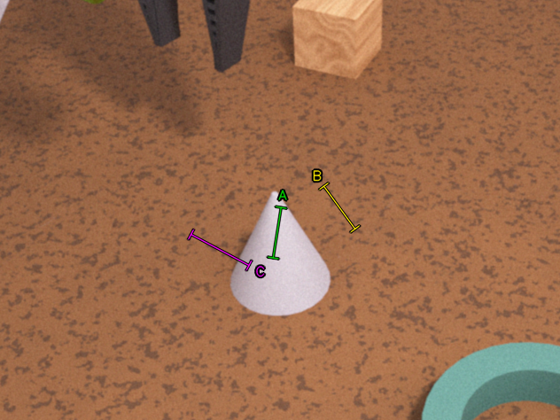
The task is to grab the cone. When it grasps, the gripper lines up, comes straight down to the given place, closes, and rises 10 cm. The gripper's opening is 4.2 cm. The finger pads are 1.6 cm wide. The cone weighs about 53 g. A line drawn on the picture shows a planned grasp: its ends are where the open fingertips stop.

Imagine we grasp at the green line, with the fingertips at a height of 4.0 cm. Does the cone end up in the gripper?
Yes.
